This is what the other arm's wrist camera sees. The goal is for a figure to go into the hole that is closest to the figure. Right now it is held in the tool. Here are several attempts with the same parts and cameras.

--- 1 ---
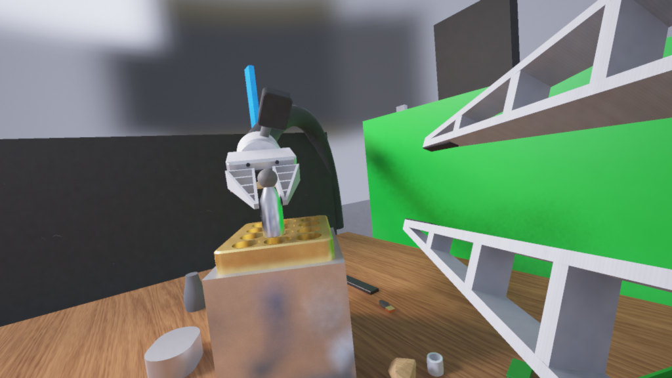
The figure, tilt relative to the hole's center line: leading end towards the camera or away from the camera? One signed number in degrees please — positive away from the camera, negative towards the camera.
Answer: 0
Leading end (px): [274, 234]
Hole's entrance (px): [277, 240]
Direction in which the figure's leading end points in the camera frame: [0.10, 0.99, 0.09]
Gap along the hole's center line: 5.4 mm

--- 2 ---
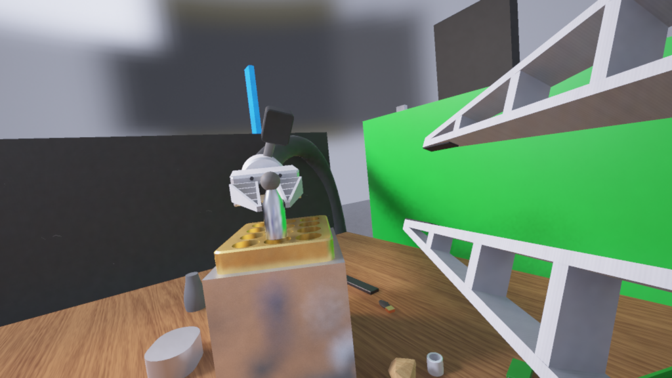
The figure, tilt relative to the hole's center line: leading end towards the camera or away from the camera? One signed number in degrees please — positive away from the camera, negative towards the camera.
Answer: 0
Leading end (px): [277, 237]
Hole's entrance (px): [277, 240]
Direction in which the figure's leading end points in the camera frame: [0.10, 0.99, 0.09]
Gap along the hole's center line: 2.8 mm

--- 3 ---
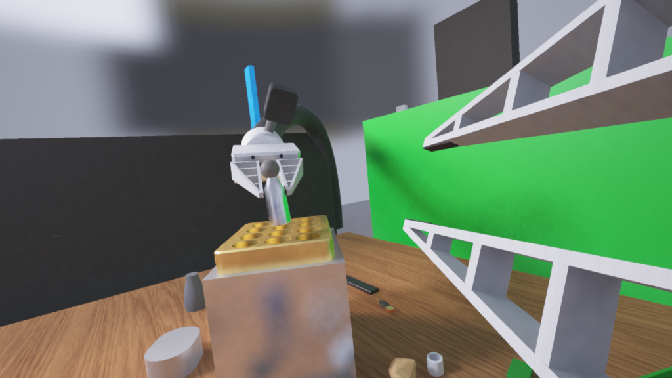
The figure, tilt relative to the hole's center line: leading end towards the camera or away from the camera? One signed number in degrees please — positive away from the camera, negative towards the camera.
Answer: 1
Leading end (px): [281, 223]
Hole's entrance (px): [277, 240]
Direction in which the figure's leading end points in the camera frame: [0.17, 0.98, 0.11]
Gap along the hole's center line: 13.9 mm

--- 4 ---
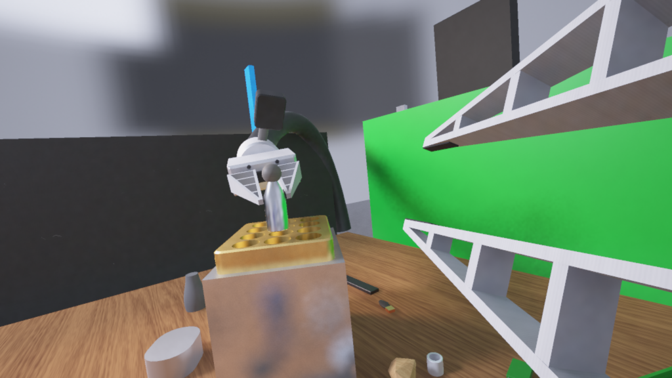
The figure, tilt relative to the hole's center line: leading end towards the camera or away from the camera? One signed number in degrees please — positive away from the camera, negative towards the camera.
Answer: 0
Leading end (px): [278, 229]
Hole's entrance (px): [277, 240]
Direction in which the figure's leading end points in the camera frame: [0.10, 0.99, 0.08]
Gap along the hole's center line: 9.8 mm

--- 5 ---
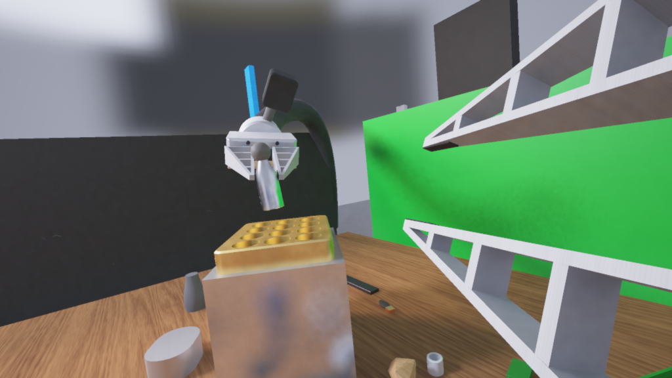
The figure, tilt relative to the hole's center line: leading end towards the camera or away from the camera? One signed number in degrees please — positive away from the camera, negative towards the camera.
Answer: 0
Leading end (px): [273, 207]
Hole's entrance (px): [277, 240]
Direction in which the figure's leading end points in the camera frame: [0.20, 0.97, 0.11]
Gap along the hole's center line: 30.2 mm

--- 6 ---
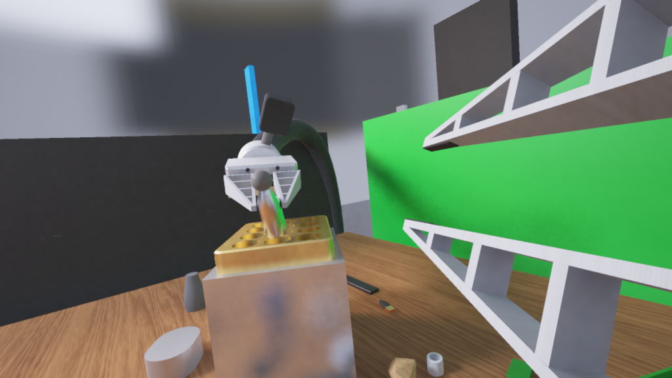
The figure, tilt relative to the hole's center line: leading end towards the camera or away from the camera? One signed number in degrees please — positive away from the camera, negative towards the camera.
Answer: 19
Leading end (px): [276, 232]
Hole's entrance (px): [277, 240]
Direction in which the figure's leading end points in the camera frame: [0.15, 0.89, 0.43]
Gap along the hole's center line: 8.0 mm
